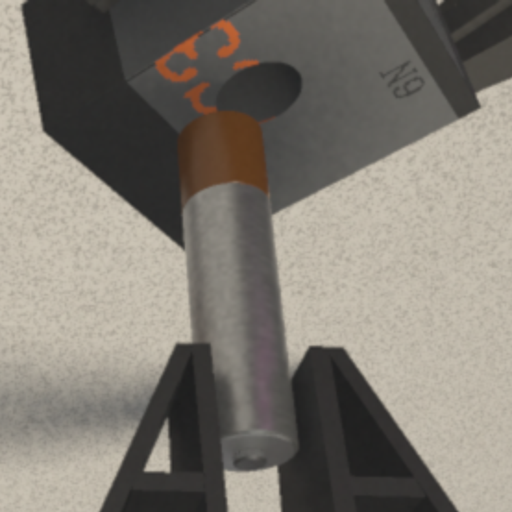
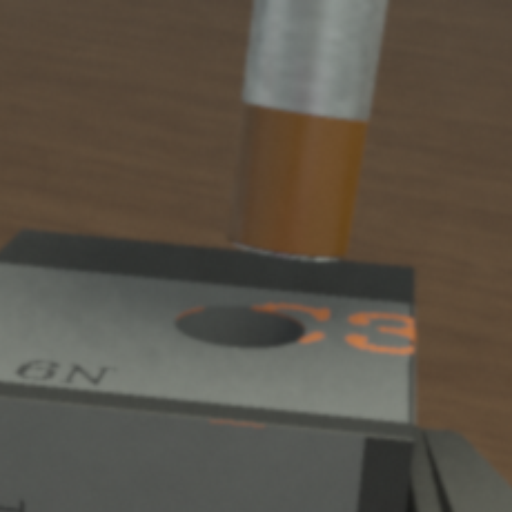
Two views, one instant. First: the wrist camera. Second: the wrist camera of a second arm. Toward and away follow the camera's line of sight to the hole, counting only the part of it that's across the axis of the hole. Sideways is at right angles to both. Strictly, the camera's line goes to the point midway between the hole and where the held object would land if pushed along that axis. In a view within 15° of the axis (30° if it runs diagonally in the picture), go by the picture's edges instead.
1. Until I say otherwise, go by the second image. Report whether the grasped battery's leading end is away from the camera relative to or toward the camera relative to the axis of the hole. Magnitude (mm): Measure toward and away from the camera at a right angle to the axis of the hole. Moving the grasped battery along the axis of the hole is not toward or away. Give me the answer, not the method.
Away, 5.2 mm
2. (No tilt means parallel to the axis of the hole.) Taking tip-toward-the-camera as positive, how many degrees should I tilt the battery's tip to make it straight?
-6.3 degrees
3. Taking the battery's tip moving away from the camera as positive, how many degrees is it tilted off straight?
-6.3°
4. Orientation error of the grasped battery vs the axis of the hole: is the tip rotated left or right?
Left
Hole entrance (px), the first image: (258, 94)
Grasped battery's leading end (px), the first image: (219, 137)
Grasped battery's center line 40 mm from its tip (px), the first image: (246, 421)
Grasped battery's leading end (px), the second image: (285, 248)
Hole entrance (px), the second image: (240, 326)
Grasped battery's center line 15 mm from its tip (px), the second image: (311, 63)
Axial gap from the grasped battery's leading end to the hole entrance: 5.5 mm
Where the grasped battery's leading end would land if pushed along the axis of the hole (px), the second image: (280, 310)
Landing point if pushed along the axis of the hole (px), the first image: (210, 104)
